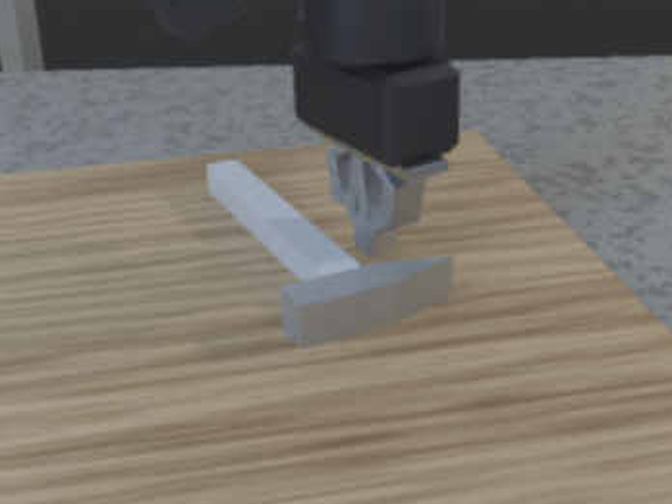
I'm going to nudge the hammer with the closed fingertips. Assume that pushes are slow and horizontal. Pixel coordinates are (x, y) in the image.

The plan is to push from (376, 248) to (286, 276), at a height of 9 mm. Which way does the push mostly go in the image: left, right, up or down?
left

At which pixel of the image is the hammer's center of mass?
(347, 290)

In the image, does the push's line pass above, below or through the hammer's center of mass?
Above it

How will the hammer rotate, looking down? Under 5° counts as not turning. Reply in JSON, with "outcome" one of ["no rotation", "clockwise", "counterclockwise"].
{"outcome": "counterclockwise"}
